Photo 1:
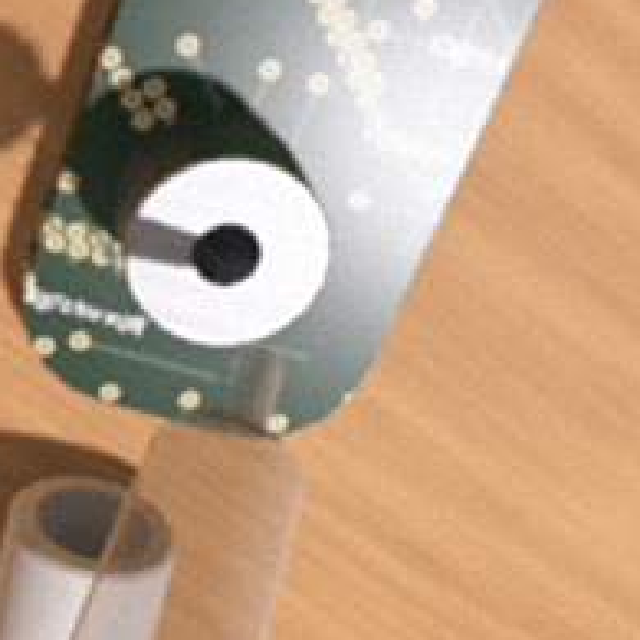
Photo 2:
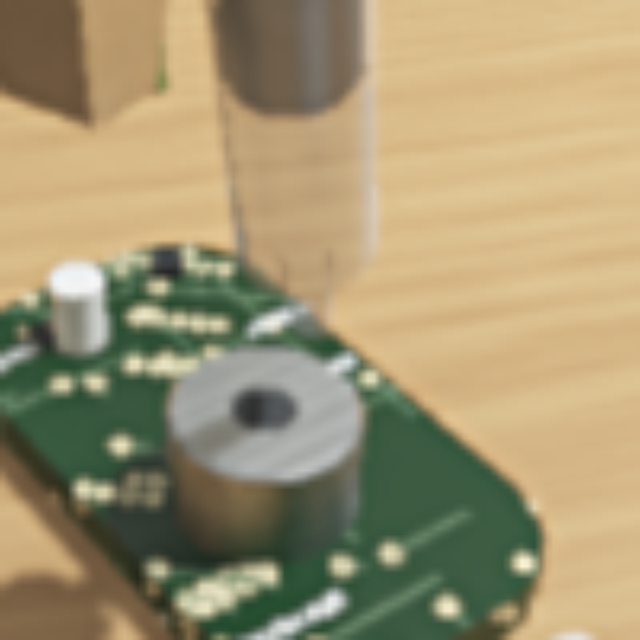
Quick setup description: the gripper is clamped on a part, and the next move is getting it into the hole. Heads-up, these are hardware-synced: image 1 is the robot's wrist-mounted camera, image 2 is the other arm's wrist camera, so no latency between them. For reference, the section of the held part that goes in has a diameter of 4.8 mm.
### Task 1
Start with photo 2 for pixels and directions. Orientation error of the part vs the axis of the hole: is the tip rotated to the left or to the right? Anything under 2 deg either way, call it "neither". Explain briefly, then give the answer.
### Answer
Tip at (311, 318)
30 mm back along its center line: (297, 130)
If it were straight, that would be at (323, 35)
The difference has a component of 23.6 px to the left
At about 12.56 px/mm, that's 23.6 / 12.56 = 1.9 mm
Its rear end leans asin(1.9 / 30) = 4° that way, so its tip points to the right
Answer: right
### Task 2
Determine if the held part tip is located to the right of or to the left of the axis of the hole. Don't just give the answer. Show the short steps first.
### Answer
Tip at (311, 318), hole at (264, 408)
Gap along the axis ≈ 12.6 mm
Pushed straight in, it lands at (307, 420)
Its miss has a component of 42.8 px to the right
Scale that way ≈ 10.43 px/mm
Offset = 42.8 / 10.43 = 4.1 mm
Answer: right
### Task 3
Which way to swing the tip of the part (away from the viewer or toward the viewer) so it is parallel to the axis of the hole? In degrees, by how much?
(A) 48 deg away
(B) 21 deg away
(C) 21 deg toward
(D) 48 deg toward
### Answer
C
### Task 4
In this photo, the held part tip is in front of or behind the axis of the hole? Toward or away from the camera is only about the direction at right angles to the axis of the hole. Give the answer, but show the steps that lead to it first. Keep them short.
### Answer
Photo 2: tip at (311, 318), hole at (264, 408)
Photo 1: tip at (259, 363), hole at (227, 255)
Let g be the gap along the axis, d the offset away from photo 2's camera, and s the offset to the right in photo 2
s ≈ 4.1 mm
In photo 2 it looks 8.4 mm out along the axis: 0.74 g + 0.67 d - 0.01 s = 8.4
In photo 1 it looks -0.2 mm across the axis (right is positive): 0.97 d + 0.25 s = -0.2
Solving: g = 12.6 mm, d = -1.3 mm
Answer: in front
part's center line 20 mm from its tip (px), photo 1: (205, 527)
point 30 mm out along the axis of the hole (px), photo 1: (285, 433)
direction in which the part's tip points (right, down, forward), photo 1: [0.34, -0.51, 0.79]
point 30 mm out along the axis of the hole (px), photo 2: (270, 152)
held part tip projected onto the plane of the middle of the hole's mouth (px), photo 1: (237, 296)
